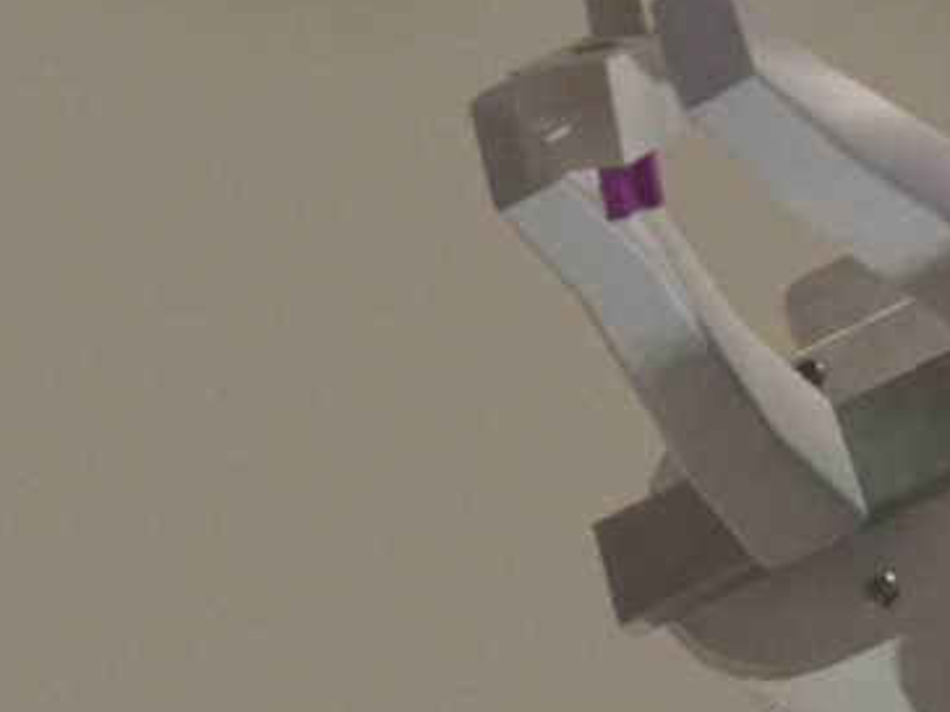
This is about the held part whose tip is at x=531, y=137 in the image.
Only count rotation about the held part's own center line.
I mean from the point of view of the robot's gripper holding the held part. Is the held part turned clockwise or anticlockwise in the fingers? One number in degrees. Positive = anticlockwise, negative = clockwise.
20
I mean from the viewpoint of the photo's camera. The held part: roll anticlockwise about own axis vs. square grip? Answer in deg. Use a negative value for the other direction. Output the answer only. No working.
-20
